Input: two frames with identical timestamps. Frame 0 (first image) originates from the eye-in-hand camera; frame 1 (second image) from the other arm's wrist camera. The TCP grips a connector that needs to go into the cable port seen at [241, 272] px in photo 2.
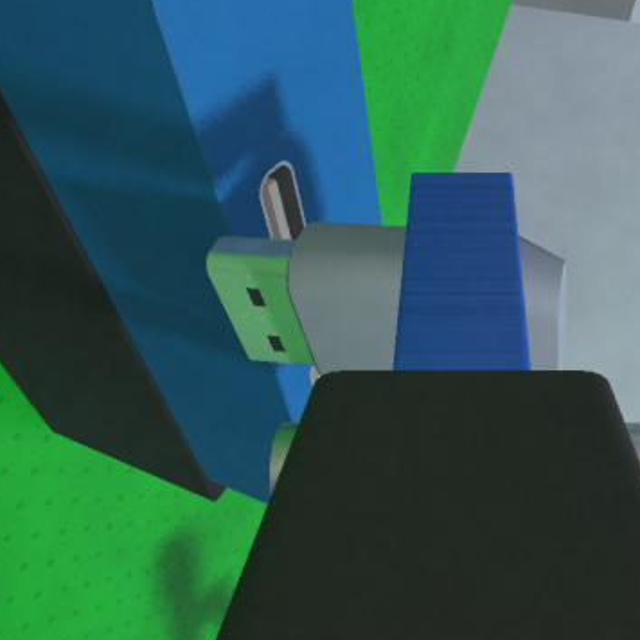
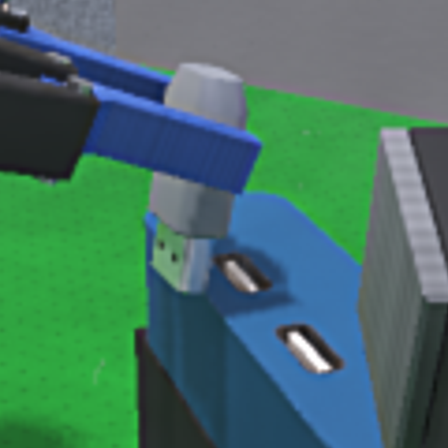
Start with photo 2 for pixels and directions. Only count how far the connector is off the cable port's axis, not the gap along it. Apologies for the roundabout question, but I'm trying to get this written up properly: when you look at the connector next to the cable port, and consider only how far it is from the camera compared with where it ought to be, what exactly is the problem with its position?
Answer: It's too close to the camera

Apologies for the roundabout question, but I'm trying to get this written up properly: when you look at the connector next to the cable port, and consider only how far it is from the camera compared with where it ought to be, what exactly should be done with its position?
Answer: Move it farther from the camera

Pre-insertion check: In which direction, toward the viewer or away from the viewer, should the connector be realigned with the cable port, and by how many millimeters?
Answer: Away from the viewer, 5.6 mm

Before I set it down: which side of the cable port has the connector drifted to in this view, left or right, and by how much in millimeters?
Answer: Left, 13.0 millimeters

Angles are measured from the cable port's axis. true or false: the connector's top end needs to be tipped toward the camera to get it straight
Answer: true

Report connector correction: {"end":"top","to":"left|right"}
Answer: {"end":"top","to":"left"}

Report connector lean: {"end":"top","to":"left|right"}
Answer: {"end":"top","to":"right"}
